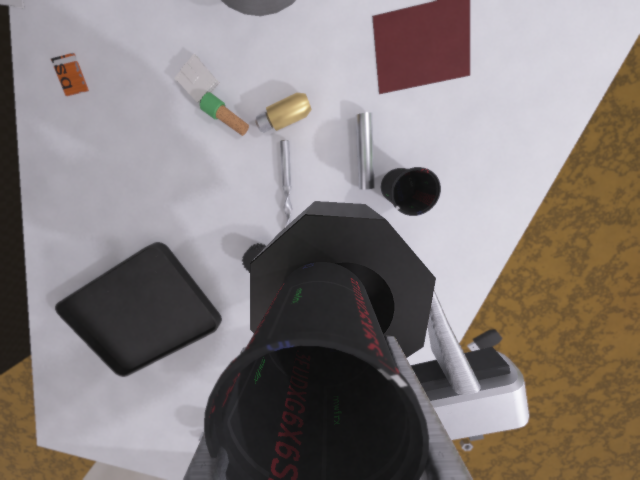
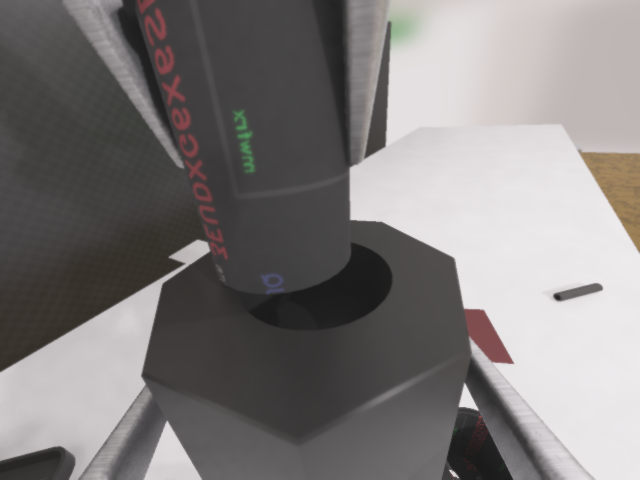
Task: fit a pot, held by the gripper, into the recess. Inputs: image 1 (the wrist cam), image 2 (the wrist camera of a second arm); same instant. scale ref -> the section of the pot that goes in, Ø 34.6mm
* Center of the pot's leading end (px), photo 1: (322, 306)
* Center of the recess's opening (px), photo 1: (345, 308)
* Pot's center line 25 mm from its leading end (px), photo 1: (319, 347)
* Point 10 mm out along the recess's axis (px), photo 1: (346, 322)
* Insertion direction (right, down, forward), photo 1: [0.08, -0.22, 0.97]
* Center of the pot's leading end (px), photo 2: (284, 253)
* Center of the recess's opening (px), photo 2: (314, 273)
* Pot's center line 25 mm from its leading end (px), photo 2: (269, 155)
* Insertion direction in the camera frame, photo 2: [0.11, 0.90, 0.42]
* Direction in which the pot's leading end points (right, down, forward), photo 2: [0.10, 0.91, 0.40]
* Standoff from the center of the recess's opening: 3 mm
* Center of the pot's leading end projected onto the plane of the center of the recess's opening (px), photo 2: (286, 264)
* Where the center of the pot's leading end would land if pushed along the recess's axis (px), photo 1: (322, 301)
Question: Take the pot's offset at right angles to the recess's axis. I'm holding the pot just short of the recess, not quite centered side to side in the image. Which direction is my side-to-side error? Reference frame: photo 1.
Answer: Leftward.
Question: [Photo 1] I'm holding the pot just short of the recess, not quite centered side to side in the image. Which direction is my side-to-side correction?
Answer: Rightward.
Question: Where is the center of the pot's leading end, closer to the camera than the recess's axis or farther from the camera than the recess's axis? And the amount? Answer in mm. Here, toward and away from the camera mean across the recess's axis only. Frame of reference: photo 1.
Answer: 3 mm closer
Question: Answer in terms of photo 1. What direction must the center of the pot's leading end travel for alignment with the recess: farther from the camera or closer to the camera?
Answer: Farther
